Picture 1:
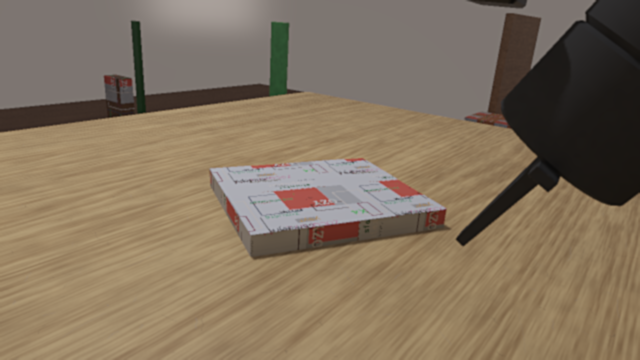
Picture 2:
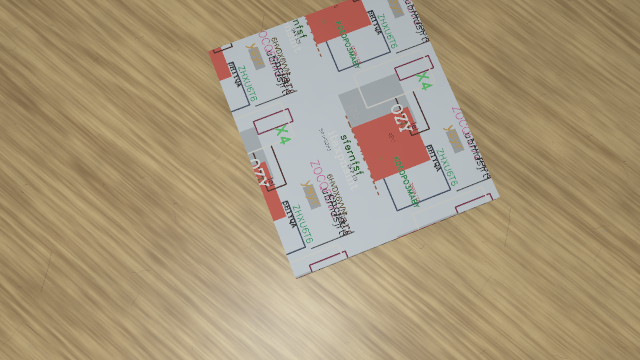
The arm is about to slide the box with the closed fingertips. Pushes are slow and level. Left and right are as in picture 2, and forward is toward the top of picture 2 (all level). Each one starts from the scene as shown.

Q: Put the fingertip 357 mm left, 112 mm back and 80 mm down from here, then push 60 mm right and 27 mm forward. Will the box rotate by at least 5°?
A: No.

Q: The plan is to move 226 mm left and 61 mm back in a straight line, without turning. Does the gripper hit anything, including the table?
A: No.

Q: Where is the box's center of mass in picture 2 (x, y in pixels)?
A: (350, 126)

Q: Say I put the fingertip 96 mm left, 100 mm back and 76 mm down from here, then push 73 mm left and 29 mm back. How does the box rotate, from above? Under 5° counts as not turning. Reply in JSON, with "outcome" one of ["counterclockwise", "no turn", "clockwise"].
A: {"outcome": "clockwise"}

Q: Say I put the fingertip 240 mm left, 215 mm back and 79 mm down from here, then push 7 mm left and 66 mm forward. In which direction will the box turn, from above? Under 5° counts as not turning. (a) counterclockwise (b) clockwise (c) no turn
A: c

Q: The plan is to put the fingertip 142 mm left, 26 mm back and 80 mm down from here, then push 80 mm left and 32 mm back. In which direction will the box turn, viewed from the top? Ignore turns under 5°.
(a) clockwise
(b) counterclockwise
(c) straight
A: c

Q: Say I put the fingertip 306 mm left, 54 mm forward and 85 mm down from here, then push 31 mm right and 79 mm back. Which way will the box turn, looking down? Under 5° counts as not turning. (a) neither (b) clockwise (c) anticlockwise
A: a

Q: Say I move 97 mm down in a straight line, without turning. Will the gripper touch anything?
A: Yes

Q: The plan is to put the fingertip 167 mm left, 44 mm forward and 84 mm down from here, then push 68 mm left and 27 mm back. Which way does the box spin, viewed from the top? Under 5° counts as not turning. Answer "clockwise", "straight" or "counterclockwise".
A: counterclockwise

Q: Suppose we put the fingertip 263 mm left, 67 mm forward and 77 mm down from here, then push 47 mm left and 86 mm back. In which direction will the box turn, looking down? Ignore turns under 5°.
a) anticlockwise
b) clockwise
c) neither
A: a
